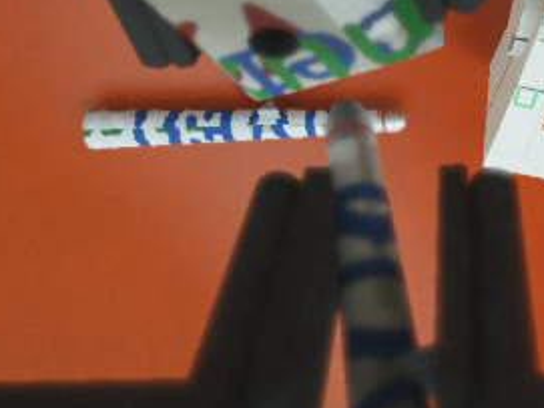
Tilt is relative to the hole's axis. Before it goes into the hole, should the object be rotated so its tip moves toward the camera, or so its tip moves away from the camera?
It should be rotated so its tip moves toward the camera.

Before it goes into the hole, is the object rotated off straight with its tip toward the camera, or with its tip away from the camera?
It's rotated with its tip away from the camera.

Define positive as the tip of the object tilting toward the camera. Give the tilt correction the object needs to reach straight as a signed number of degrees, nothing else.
9

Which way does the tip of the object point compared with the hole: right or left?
Left

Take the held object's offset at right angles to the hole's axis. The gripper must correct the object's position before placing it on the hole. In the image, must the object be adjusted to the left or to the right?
To the left

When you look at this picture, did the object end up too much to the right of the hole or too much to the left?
right

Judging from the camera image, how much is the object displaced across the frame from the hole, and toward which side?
7 mm toward the right
